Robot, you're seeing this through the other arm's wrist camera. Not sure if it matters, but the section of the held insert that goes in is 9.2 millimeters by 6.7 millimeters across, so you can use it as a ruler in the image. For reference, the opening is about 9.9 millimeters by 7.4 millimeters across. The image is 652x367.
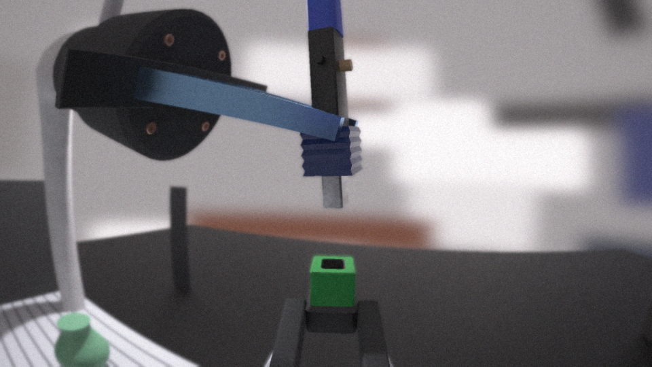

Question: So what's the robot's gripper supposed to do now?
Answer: Swing the held insert's back end 5° to the right and 6° away from the viewer, pivoting on its leading end. Twist it 16° anticlockwise, as seen from its back end. Move the held insert 0.6 mm to the left and 2.6 mm toward the viewer. Then guide it straight in.

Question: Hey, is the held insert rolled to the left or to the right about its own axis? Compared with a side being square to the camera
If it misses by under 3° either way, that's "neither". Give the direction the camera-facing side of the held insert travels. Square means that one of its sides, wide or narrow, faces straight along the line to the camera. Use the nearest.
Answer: Left

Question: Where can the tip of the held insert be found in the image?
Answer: x=336, y=205

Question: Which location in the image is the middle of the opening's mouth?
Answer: x=333, y=263

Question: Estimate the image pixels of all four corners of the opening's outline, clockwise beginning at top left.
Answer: x=323, y=258, x=343, y=259, x=344, y=269, x=321, y=268

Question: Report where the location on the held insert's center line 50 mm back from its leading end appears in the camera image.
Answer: x=327, y=57

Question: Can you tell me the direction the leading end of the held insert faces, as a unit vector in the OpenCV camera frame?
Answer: [0.06, 0.98, 0.18]

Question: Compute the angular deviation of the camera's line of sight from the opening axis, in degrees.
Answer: 70°

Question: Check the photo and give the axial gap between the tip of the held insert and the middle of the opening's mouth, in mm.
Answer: 20.2 mm

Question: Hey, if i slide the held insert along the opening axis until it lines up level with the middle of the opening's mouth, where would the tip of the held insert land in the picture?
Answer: x=334, y=261

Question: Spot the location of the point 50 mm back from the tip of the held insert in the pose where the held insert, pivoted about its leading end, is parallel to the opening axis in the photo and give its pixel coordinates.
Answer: x=339, y=62

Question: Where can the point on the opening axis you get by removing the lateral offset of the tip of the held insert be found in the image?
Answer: x=334, y=206
